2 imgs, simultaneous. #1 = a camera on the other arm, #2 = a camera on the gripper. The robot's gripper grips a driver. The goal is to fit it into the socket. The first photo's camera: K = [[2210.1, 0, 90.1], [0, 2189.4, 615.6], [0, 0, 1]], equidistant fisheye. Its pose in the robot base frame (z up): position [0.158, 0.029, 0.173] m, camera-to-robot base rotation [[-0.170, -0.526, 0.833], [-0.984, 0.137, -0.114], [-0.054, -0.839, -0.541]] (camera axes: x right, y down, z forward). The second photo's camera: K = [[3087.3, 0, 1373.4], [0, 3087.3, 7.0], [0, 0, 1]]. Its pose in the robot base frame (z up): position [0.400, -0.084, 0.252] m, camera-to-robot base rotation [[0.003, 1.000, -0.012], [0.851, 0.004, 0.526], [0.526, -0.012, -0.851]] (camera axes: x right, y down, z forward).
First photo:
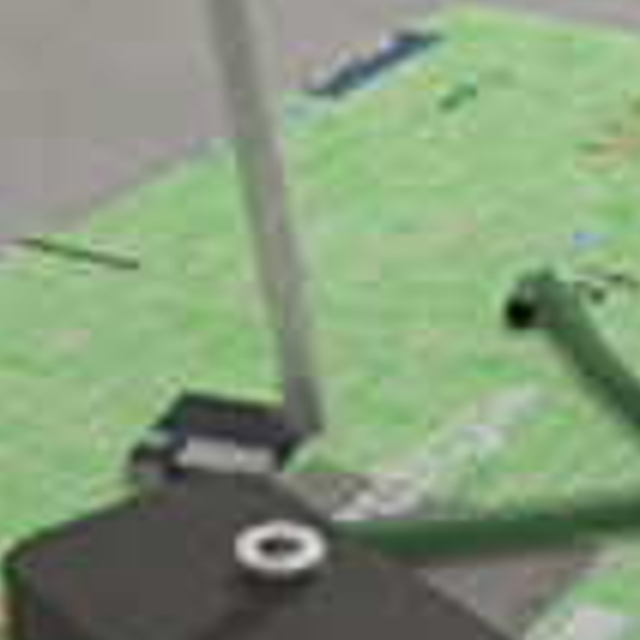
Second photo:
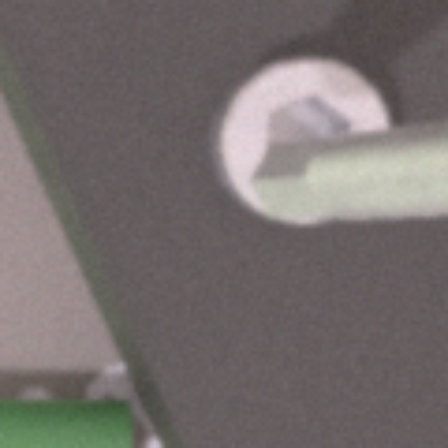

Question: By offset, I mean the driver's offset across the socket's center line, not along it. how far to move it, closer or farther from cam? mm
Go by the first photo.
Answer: closer, 3 mm

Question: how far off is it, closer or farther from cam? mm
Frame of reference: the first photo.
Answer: farther, 3 mm

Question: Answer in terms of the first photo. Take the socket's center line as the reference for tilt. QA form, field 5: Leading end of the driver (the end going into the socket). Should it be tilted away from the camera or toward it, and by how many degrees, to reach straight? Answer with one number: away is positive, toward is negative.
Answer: -6°

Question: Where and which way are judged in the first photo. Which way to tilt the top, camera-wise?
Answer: Away from the camera.

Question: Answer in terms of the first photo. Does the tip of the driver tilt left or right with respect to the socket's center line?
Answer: right

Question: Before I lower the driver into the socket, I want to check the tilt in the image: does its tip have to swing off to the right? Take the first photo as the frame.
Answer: No
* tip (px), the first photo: (310, 430)
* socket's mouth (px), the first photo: (279, 545)
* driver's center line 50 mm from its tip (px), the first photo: (245, 97)
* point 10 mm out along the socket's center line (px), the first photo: (278, 481)
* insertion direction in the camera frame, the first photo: [0.05, 0.84, 0.54]
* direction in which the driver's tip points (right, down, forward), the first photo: [0.21, 0.77, 0.60]
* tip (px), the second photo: (289, 181)
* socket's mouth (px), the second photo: (310, 140)
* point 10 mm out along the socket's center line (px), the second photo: (342, 144)
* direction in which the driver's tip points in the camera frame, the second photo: [-0.66, 0.07, 0.75]
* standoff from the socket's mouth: 16 mm
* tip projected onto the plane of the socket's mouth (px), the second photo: (239, 173)
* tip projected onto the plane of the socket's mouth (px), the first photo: (310, 532)

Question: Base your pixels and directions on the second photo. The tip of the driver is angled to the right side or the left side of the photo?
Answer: It is angled to the left side.

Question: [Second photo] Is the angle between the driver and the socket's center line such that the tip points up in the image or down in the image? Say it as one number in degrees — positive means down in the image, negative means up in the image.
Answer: 4

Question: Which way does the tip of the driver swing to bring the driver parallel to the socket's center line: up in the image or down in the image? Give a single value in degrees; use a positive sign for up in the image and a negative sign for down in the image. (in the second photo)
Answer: 4
